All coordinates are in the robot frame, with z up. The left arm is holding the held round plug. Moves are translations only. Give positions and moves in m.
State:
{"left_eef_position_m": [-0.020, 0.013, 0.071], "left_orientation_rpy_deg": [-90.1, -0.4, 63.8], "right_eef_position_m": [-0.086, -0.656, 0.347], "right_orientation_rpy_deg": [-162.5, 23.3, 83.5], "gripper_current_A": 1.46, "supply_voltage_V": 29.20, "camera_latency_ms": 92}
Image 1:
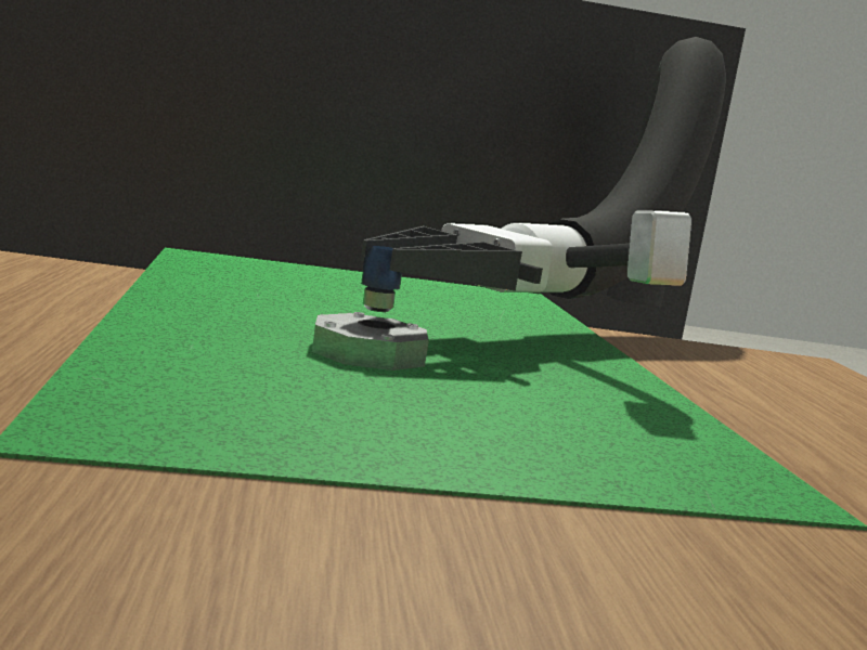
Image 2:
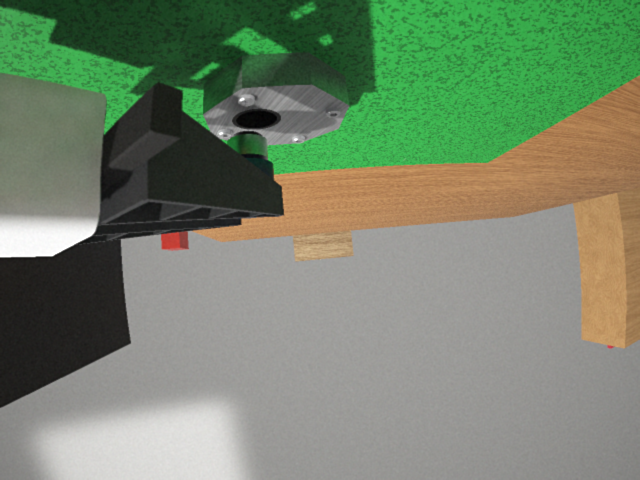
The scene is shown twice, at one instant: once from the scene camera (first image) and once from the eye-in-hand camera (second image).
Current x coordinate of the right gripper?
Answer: -0.086 m
